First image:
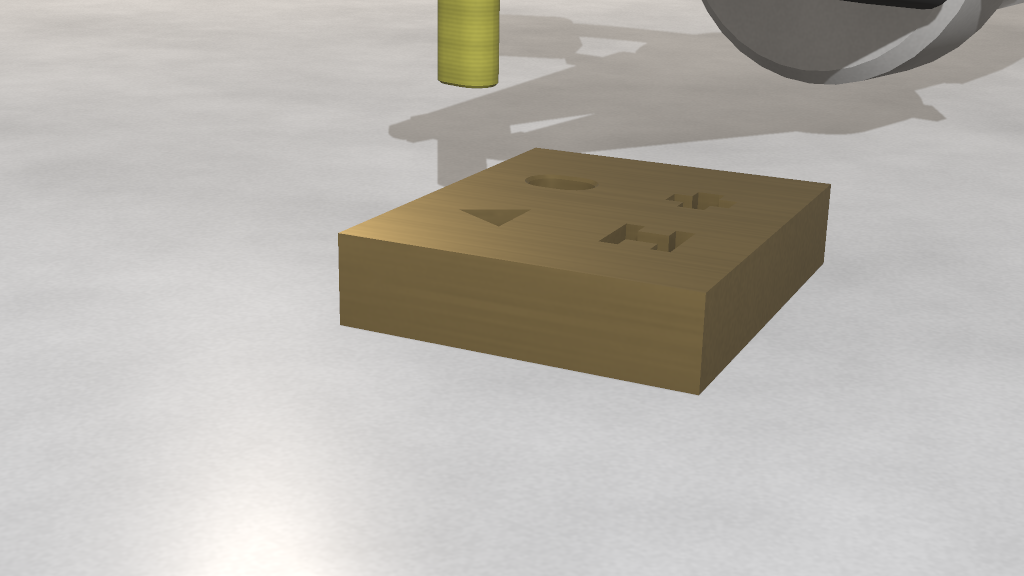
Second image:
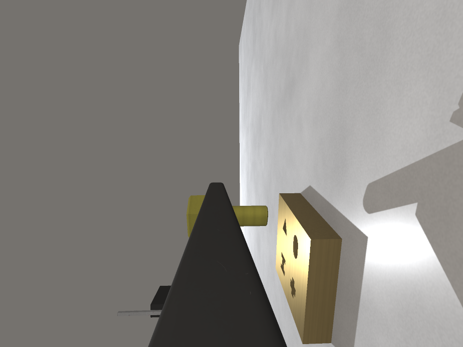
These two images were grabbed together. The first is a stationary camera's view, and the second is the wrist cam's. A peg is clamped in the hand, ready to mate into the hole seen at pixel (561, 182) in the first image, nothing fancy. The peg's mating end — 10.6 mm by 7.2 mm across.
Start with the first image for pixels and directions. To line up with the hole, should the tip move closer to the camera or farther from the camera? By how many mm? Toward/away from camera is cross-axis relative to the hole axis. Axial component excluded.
closer, 4.9 mm

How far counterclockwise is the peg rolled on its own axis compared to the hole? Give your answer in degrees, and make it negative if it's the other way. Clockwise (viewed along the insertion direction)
-16

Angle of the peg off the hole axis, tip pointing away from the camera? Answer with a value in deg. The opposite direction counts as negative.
0

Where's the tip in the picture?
[467, 83]

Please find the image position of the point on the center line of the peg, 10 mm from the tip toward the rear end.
[468, 19]

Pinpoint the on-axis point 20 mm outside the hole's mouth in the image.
[565, 55]

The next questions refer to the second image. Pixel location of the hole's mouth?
[295, 246]

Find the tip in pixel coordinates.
[266, 215]

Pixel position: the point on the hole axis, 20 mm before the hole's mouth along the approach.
[255, 247]

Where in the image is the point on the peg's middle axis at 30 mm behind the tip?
[205, 216]

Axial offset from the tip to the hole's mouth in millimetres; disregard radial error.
14.5 mm

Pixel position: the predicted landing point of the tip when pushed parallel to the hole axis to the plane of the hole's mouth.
[296, 215]

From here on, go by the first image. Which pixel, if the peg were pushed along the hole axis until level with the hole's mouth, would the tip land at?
[467, 173]

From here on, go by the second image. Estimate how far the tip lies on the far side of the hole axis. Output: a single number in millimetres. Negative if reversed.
-4.7

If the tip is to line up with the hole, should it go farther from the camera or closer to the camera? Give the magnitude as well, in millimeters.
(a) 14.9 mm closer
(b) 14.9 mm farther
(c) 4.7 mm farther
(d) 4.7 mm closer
c
